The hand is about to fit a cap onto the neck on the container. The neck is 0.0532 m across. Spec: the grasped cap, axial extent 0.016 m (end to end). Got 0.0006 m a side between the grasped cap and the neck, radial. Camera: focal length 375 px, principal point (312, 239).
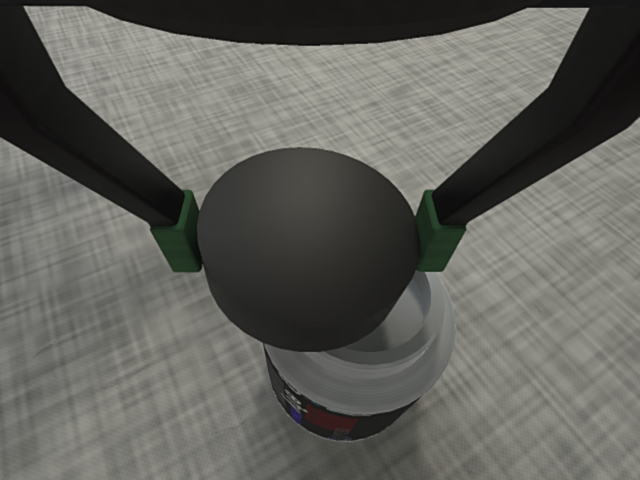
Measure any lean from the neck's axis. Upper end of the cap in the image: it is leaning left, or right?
right
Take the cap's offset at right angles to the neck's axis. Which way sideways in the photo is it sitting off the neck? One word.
left
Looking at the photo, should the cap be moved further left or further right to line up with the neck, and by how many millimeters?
Further right, 19.1 mm
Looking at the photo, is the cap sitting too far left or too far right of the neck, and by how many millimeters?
Too far left, 19.1 mm
